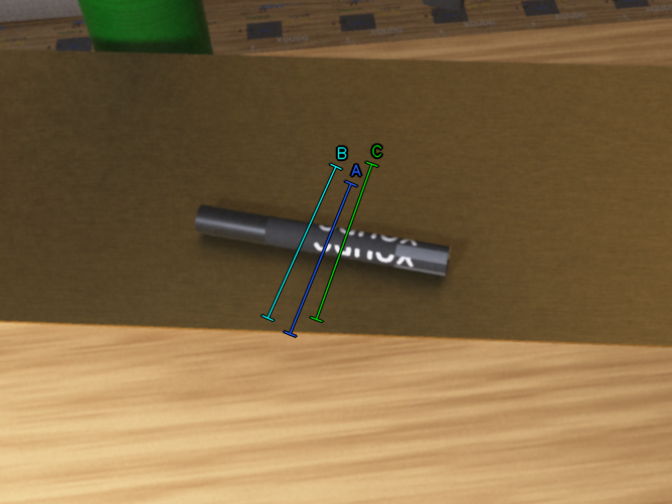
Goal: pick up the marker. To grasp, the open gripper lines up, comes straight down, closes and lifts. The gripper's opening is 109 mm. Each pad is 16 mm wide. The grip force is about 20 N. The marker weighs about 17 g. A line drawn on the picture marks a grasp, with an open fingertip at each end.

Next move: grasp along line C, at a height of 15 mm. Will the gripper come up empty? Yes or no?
Yes
